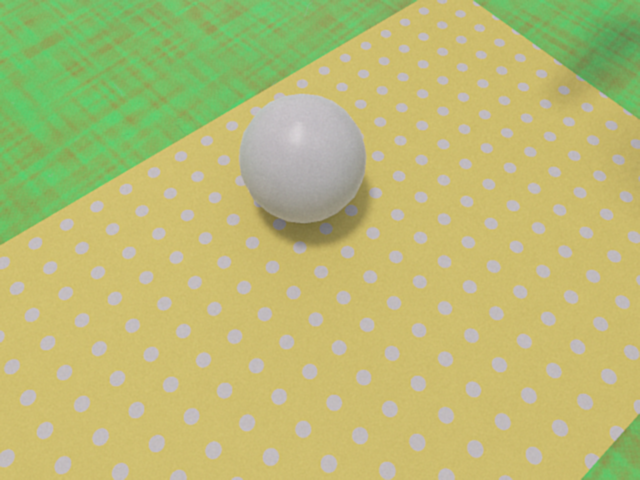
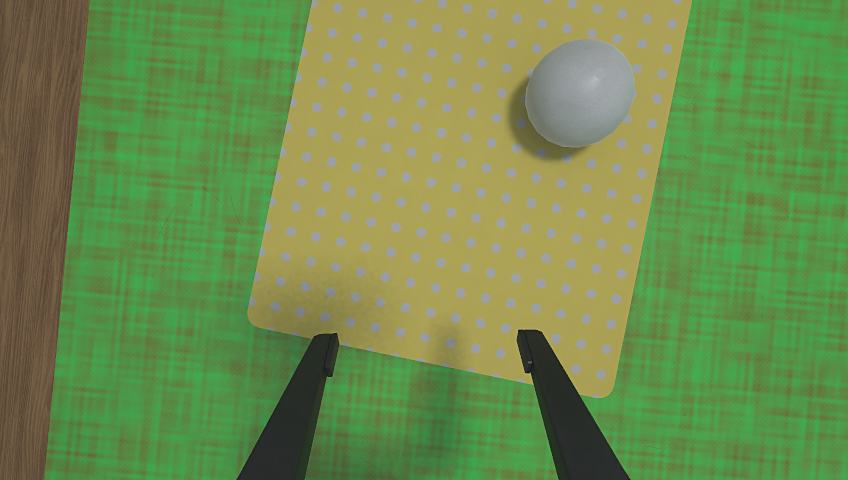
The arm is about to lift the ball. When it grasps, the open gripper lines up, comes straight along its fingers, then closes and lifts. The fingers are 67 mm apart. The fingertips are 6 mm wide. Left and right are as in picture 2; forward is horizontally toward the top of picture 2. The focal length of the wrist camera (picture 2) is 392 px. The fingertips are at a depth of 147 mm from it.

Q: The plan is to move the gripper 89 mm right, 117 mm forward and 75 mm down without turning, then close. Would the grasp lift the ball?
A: Yes

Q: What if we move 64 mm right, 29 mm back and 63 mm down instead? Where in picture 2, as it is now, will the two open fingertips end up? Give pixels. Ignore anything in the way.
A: (483, 364) and (609, 361)

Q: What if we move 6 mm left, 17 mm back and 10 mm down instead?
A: (329, 375) and (496, 371)

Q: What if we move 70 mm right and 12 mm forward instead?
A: (525, 307) and (705, 303)

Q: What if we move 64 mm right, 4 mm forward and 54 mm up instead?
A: (556, 378) and (841, 373)

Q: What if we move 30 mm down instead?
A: (353, 321) and (501, 318)

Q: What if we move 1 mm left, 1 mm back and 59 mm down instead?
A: (361, 312) and (489, 310)

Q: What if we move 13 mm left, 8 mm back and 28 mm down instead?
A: (322, 340) and (472, 337)
